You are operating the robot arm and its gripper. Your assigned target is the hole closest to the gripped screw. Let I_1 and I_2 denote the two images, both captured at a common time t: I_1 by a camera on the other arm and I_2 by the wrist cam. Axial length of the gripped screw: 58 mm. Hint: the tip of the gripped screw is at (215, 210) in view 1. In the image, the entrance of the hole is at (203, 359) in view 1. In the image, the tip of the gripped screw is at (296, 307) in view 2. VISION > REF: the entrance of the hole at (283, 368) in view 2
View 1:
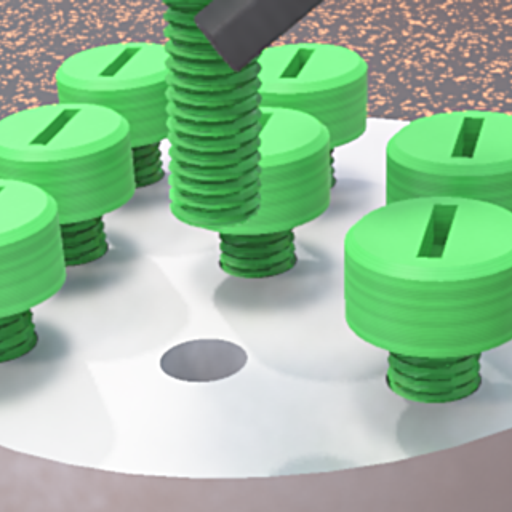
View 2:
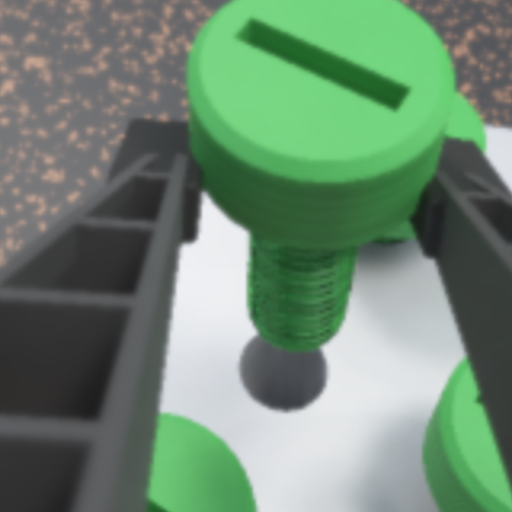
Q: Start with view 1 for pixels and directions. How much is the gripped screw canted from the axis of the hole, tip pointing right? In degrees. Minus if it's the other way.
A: -3

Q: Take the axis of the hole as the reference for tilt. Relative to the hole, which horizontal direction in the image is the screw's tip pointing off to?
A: Left

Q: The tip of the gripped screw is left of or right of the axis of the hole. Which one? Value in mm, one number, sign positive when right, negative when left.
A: +4.0

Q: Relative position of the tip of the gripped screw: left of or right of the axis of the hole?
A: right
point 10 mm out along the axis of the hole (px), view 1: (199, 311)
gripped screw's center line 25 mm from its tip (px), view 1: (213, 69)
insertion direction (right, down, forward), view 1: [0.10, 0.84, 0.54]
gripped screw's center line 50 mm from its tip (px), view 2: (315, 108)
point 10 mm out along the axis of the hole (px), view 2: (288, 342)
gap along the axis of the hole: 29.2 mm
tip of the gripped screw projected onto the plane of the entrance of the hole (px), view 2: (281, 389)
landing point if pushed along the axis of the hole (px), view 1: (225, 356)

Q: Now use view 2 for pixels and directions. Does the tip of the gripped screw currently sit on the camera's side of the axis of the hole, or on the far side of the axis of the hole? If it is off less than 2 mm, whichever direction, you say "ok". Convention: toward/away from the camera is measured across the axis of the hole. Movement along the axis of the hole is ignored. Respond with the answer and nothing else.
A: camera's side

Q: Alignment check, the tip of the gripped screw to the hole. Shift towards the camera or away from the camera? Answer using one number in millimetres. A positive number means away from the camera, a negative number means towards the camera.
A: +4.1

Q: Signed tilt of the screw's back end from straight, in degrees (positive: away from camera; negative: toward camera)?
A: -3°

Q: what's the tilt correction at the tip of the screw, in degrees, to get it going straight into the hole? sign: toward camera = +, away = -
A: +3°
